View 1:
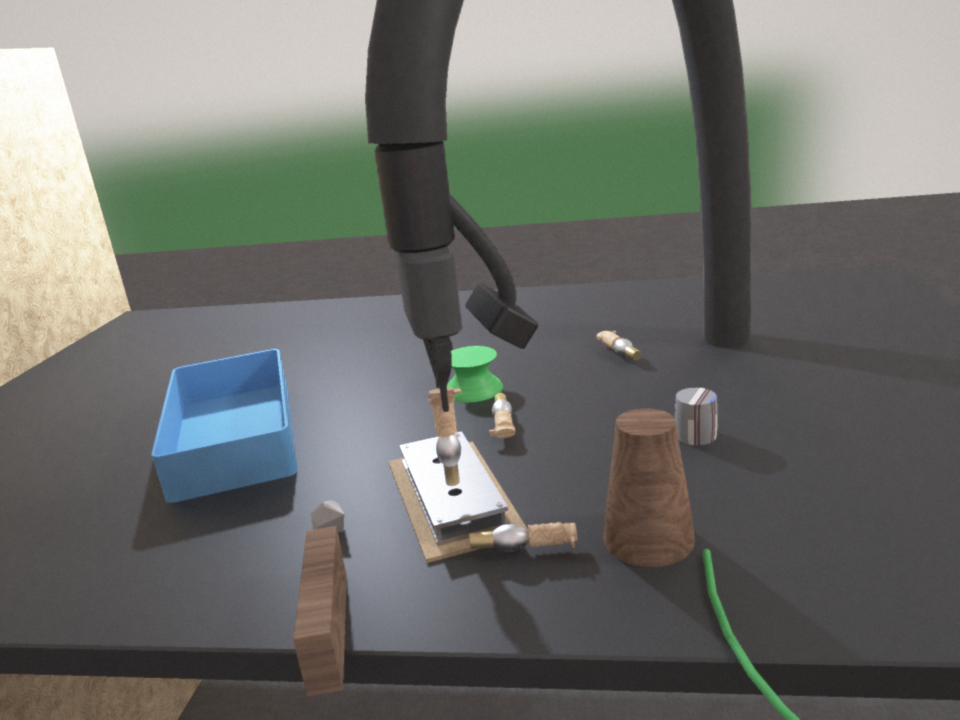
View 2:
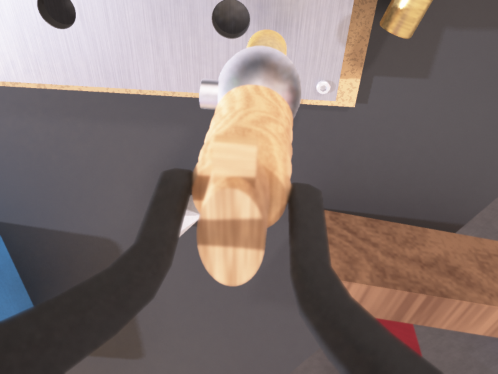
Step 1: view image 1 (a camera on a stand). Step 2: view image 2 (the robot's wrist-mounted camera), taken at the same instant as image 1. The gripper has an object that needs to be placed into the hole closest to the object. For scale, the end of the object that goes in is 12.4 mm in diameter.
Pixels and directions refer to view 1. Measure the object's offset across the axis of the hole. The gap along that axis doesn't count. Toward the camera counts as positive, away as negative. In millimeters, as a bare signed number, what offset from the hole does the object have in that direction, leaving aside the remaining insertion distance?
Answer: 13.1
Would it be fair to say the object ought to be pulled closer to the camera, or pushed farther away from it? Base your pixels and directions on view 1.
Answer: pushed
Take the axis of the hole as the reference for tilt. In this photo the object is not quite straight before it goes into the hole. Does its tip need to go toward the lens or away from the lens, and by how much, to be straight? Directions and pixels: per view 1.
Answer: Away from the lens, 2°
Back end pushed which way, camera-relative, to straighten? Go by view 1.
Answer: Toward the camera.
